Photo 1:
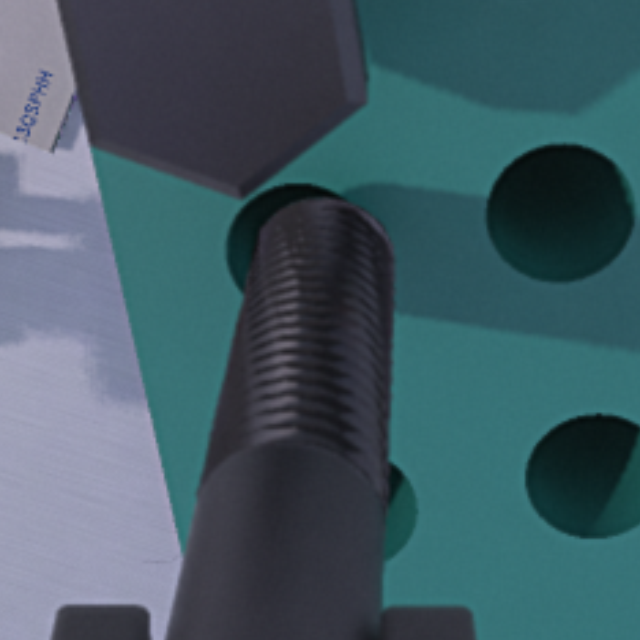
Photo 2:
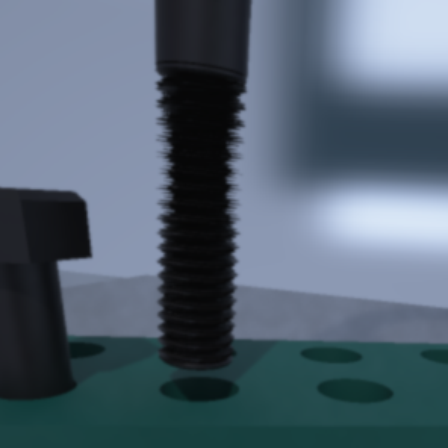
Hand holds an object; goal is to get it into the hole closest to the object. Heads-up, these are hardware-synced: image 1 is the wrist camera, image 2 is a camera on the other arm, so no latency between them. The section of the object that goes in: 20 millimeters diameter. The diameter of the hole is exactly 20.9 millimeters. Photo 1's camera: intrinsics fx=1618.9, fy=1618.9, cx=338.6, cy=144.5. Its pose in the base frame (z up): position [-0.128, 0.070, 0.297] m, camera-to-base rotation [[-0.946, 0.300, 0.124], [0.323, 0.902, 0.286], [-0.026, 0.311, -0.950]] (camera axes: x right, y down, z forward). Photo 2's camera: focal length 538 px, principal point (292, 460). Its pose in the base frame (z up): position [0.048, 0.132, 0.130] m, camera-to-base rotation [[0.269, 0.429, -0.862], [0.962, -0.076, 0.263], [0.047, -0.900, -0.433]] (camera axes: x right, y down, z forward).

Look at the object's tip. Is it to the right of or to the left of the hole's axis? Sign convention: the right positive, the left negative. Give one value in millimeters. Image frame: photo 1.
3.6

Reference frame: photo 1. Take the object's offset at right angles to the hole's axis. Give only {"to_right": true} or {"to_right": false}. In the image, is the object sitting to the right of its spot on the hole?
{"to_right": true}

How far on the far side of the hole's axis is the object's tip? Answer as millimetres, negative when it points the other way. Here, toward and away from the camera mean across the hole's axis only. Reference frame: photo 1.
-2.0

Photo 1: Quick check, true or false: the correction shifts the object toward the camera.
False

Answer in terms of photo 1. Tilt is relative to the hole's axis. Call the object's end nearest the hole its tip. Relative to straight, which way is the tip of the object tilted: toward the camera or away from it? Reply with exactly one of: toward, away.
toward

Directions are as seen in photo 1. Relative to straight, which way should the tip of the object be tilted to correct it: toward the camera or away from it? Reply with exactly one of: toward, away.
away

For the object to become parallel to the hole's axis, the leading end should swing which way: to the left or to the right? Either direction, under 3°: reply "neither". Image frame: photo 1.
neither
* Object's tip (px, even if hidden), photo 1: (324, 260)
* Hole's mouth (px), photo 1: (299, 252)
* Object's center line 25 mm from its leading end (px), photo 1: (312, 347)
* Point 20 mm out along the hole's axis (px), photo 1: (291, 310)
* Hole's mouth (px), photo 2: (199, 388)
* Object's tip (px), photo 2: (196, 359)
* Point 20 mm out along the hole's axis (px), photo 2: (197, 311)
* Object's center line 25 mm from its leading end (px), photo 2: (198, 260)
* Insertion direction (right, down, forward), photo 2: [-0.05, 0.90, 0.43]
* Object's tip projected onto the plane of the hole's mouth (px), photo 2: (196, 383)
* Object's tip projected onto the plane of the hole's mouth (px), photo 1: (325, 242)
